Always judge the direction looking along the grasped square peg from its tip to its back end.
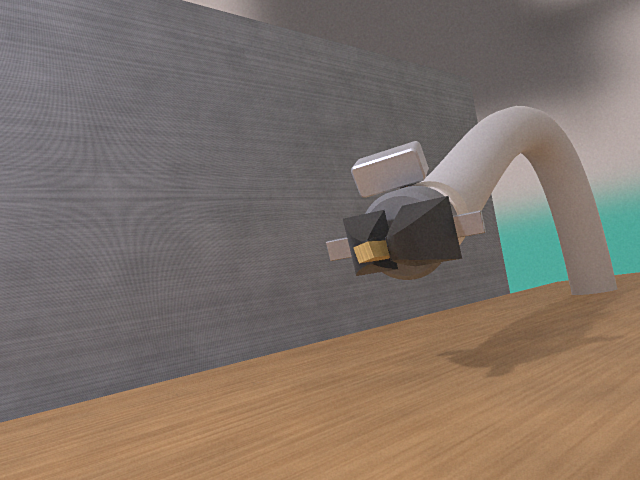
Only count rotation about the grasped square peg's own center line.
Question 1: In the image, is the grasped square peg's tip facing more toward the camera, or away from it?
toward

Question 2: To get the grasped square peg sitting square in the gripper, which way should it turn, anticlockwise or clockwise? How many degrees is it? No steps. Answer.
clockwise, 11.0 degrees
